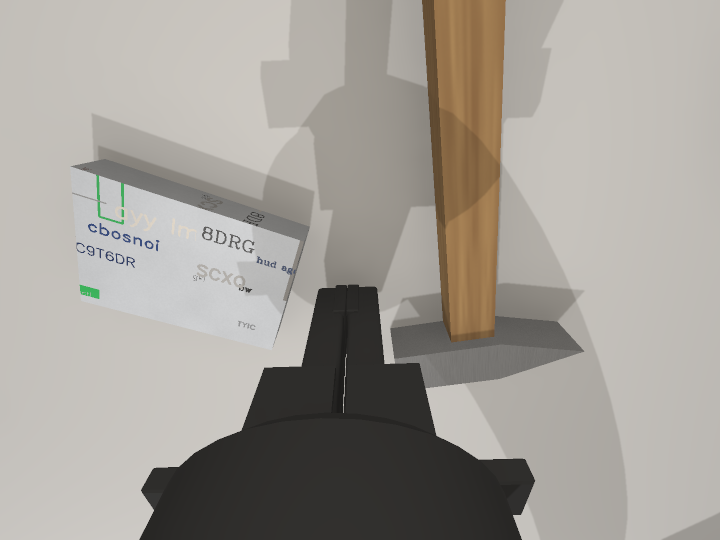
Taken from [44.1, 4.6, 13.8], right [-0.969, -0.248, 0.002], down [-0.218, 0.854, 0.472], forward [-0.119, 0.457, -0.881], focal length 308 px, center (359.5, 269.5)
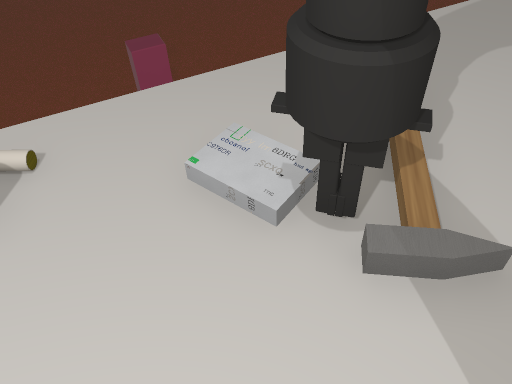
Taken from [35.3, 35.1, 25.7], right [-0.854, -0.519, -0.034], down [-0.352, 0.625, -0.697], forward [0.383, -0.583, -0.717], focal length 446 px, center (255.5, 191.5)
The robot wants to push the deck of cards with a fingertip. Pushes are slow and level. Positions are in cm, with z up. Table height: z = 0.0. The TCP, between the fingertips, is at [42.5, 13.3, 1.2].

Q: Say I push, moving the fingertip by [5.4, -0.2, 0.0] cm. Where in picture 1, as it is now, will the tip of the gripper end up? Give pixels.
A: [238, 279]

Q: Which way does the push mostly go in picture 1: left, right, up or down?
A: left

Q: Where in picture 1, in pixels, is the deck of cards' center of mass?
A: [196, 263]

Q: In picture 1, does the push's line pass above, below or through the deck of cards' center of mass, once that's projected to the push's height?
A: Through it

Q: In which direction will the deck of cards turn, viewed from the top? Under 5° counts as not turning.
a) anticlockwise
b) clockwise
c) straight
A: c
